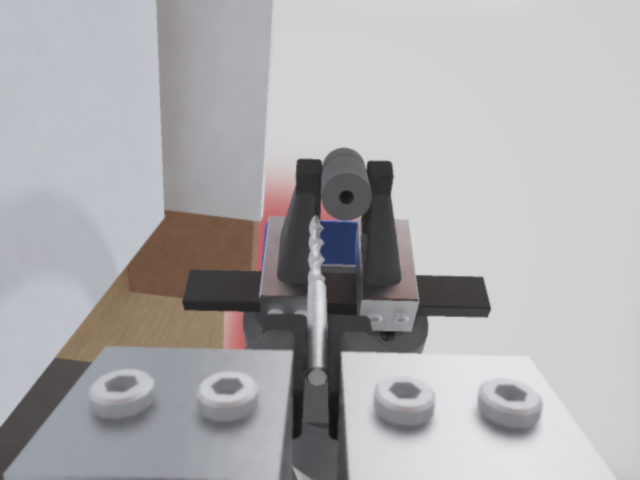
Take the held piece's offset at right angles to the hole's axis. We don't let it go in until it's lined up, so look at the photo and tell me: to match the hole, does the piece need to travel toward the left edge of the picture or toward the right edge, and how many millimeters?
Toward the right edge, 7 mm
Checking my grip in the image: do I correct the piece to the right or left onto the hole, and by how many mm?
Right, 7 mm
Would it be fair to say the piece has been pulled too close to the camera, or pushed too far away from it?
pushed
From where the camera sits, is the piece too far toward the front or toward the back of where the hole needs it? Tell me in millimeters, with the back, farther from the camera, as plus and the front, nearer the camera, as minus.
+6 mm
